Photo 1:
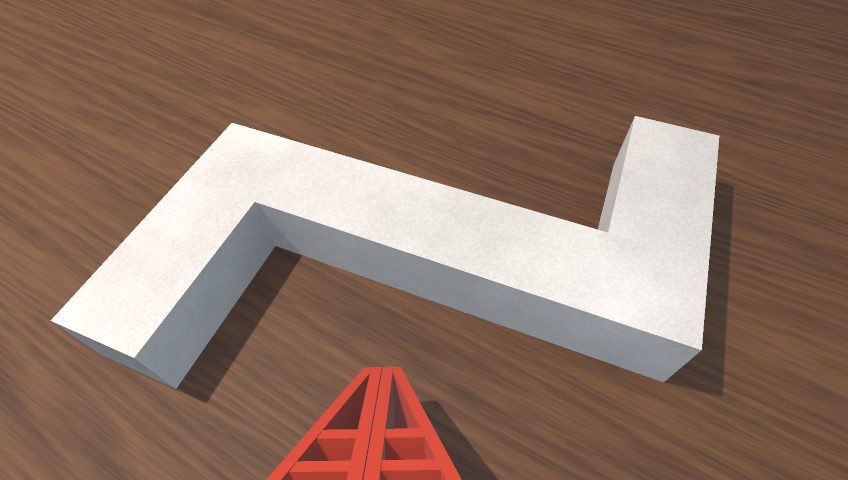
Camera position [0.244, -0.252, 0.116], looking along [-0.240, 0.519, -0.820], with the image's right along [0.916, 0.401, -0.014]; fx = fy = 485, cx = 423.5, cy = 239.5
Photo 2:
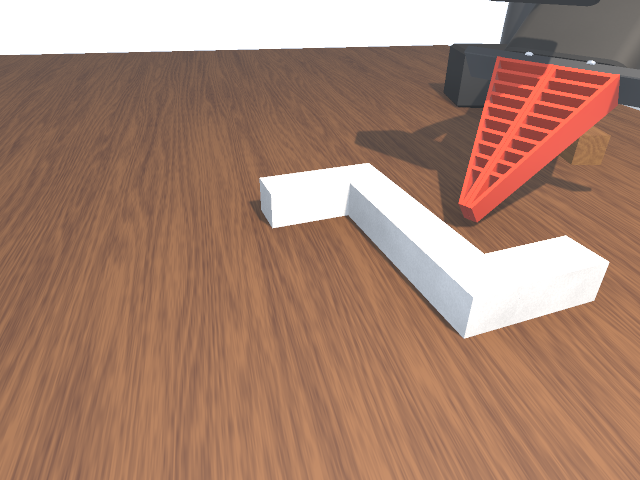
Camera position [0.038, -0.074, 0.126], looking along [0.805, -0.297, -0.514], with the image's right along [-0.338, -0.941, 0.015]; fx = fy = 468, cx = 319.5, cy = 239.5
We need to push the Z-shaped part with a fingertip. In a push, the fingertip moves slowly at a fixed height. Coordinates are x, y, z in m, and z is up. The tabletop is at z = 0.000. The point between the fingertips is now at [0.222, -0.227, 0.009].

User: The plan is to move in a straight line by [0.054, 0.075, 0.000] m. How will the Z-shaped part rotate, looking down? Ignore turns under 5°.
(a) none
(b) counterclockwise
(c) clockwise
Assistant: b

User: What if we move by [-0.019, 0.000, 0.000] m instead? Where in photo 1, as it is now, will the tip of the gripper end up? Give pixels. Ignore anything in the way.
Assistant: [309, 365]

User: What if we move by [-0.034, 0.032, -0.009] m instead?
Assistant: [331, 257]
